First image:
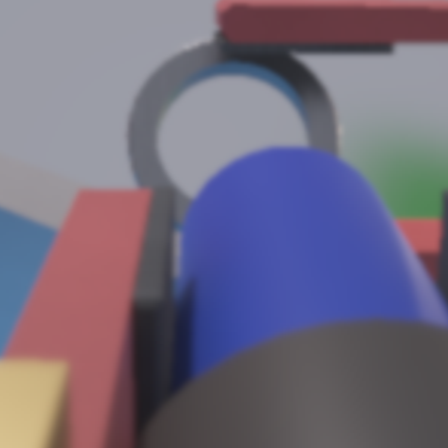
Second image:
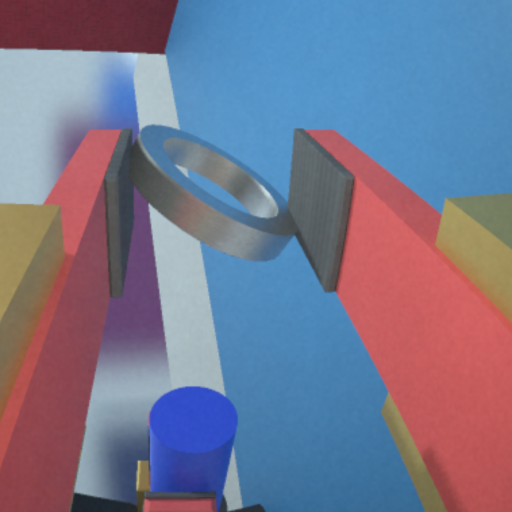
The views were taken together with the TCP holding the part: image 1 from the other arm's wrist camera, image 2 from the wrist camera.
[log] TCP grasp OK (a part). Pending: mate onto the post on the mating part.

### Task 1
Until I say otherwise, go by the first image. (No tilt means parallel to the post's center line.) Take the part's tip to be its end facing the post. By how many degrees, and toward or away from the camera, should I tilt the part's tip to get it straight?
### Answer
28.6 degrees, away from the camera.
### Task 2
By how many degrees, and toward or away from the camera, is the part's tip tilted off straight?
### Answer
28.6 degrees, toward the camera.
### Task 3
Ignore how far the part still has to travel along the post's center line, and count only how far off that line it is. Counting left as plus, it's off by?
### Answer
4 mm
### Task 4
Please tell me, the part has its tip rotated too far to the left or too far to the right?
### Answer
Too far to the right.
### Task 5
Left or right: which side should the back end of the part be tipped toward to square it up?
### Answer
Right
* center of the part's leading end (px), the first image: (234, 135)
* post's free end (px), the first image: (286, 250)
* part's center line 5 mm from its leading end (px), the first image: (233, 143)
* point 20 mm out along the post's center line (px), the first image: (275, 206)
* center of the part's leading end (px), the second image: (205, 201)
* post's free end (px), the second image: (193, 417)
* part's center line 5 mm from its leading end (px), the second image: (217, 182)
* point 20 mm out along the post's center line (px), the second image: (197, 373)
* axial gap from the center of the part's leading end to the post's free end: 69 mm
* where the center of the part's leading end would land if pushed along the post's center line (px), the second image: (193, 406)
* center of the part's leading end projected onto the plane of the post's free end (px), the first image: (250, 250)
